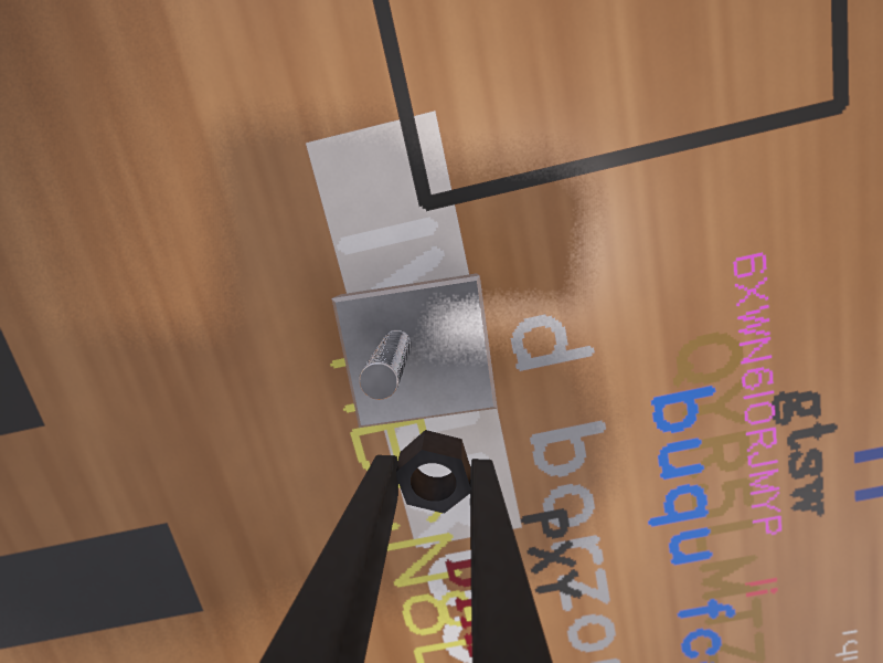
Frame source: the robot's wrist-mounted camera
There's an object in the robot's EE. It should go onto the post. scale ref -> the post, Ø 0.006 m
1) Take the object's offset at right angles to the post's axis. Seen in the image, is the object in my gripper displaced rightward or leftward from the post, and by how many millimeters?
Rightward, 11 mm
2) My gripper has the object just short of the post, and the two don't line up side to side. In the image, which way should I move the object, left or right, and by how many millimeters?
Left, 11 mm
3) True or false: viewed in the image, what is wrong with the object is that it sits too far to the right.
True
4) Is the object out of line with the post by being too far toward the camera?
No
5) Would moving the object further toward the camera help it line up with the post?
Yes
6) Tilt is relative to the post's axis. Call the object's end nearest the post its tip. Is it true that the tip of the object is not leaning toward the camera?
No
